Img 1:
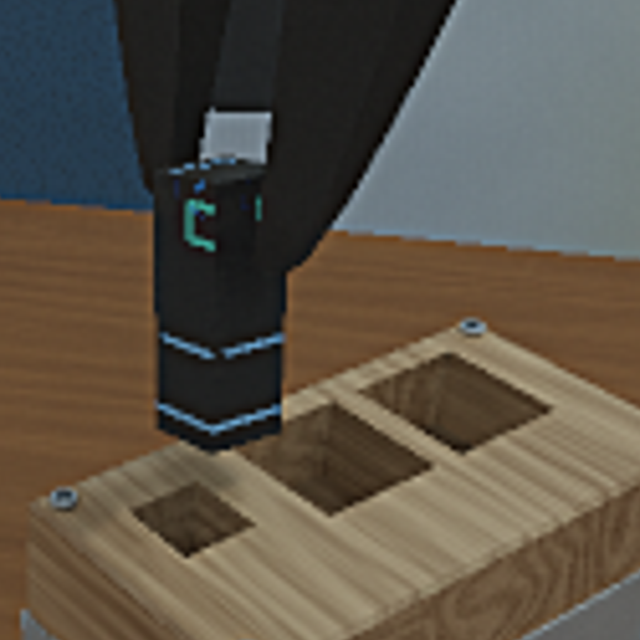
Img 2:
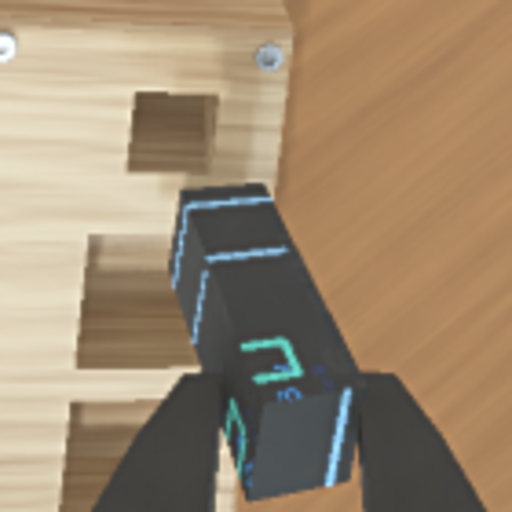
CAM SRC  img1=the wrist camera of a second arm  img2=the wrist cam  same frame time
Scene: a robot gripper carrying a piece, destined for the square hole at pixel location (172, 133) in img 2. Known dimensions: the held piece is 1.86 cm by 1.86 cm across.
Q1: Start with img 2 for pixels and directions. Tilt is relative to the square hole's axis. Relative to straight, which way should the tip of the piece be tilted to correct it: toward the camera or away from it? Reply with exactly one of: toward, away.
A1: away

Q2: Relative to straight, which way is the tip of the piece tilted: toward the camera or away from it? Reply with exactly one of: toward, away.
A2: toward

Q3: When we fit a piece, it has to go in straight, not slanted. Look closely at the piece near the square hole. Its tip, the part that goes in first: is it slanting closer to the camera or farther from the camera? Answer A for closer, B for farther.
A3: A

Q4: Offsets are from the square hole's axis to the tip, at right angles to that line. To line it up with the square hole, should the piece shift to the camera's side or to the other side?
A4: the camera's side

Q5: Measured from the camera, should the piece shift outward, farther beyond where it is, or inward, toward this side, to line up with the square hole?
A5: Inward

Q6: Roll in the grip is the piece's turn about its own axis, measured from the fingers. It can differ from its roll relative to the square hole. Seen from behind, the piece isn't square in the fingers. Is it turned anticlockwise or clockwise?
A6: clockwise

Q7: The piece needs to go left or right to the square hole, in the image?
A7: Left

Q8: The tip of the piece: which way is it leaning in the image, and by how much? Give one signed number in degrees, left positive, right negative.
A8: 10°
